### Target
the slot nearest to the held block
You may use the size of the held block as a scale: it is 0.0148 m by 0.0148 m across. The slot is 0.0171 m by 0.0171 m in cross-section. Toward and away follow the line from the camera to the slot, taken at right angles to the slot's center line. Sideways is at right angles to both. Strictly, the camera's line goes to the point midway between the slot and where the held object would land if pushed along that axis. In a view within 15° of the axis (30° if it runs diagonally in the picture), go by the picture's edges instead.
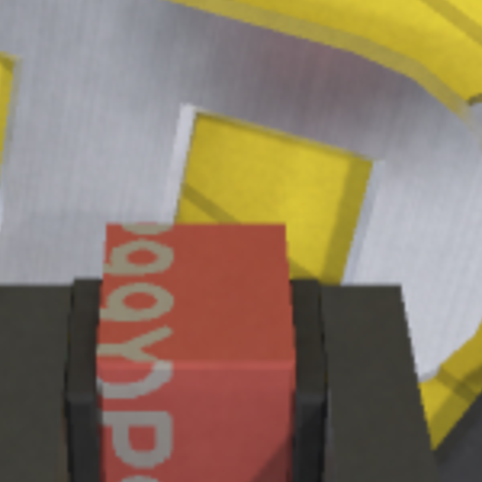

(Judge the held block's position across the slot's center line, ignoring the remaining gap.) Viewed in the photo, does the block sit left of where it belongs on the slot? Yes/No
Yes

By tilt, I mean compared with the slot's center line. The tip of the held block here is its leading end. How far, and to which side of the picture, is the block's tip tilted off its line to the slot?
14° to the left

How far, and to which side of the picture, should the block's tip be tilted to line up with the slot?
14° to the right

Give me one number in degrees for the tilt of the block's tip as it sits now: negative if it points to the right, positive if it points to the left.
+14°

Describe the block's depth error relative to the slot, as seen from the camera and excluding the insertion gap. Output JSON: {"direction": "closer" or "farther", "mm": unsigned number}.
{"direction": "closer", "mm": 2}

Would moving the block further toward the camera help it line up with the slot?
No

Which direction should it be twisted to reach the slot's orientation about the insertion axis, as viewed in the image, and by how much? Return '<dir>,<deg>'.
clockwise,10
